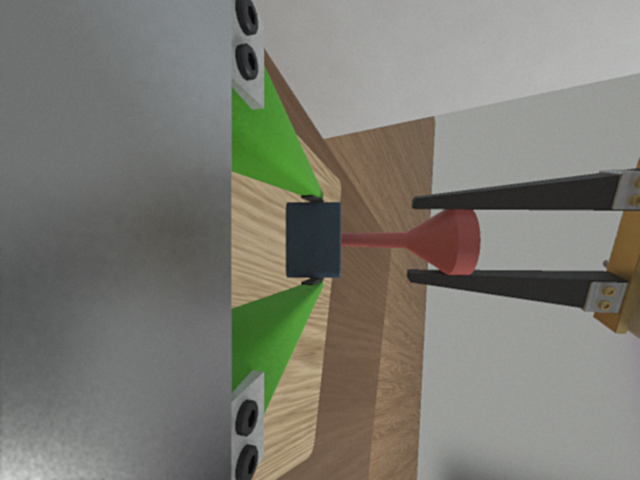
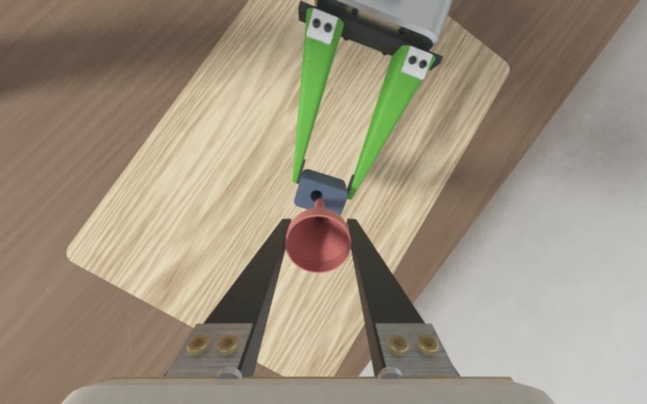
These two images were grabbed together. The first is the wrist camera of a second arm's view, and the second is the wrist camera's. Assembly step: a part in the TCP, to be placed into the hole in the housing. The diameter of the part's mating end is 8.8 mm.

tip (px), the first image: (341, 239)
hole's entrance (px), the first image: (341, 247)
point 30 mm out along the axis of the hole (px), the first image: (397, 247)
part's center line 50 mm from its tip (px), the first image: (434, 240)
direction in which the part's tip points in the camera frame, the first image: [-0.99, -0.01, 0.11]
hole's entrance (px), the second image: (316, 196)
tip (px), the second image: (319, 203)
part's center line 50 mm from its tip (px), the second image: (318, 231)
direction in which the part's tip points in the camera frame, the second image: [0.00, -0.34, 0.94]
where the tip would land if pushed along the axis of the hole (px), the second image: (319, 202)
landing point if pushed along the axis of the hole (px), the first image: (341, 239)
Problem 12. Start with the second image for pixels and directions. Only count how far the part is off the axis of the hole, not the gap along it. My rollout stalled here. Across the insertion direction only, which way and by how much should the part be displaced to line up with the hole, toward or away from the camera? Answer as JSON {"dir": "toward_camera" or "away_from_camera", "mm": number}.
{"dir": "toward_camera", "mm": 5.6}
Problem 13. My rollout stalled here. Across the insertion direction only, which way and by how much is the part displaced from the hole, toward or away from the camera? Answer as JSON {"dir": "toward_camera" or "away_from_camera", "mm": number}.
{"dir": "away_from_camera", "mm": 5.6}
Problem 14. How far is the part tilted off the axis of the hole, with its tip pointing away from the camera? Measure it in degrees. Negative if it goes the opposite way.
3
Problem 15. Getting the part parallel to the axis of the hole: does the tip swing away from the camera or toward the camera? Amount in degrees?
toward, 3°
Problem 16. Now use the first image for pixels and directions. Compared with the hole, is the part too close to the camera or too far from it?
Too far
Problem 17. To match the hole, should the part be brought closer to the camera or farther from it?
Closer
